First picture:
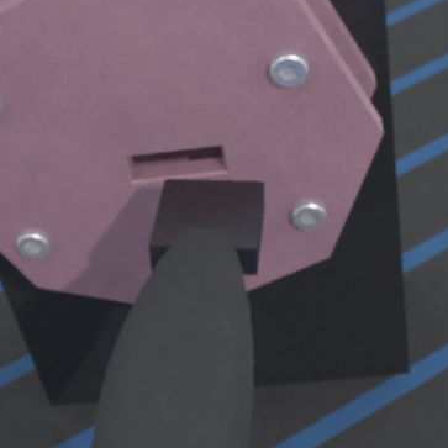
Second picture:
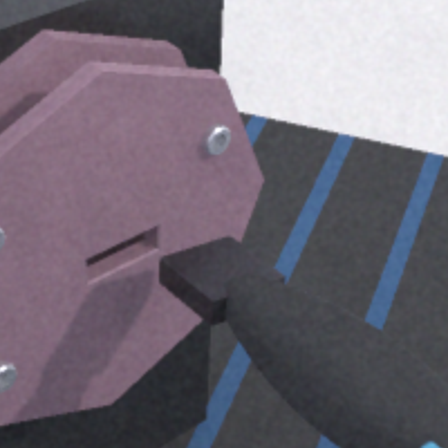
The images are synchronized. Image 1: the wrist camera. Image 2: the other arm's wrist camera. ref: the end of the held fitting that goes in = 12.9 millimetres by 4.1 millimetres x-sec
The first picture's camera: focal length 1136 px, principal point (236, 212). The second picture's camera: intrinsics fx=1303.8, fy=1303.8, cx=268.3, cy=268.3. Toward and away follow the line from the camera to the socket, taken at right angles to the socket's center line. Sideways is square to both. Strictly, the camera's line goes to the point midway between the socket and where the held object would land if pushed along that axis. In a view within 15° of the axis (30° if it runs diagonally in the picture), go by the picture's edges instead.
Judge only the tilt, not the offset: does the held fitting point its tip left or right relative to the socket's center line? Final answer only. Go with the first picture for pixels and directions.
Right

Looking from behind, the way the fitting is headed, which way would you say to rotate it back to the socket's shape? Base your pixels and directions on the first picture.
Counterclockwise.

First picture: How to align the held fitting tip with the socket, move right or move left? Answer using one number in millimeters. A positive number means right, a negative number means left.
-5

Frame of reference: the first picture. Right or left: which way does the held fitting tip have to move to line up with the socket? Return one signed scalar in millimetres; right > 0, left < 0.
-5

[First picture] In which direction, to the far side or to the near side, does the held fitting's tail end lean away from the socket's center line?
Near side

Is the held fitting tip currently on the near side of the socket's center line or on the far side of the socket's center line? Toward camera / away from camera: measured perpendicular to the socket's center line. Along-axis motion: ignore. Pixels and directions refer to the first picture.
Near side
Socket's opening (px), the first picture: (176, 165)
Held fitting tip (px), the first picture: (215, 192)
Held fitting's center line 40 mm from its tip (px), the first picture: (173, 426)
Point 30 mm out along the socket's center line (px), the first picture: (166, 328)
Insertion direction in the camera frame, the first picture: [0.00, -0.67, 0.74]
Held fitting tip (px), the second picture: (193, 257)
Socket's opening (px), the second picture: (123, 254)
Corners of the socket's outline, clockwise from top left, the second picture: (87, 260), (158, 227), (157, 249), (88, 283)
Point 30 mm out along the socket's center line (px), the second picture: (256, 361)
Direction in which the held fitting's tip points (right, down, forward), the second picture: [-0.61, -0.45, 0.65]
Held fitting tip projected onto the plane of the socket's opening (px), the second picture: (154, 227)
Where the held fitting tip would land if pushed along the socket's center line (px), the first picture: (216, 147)
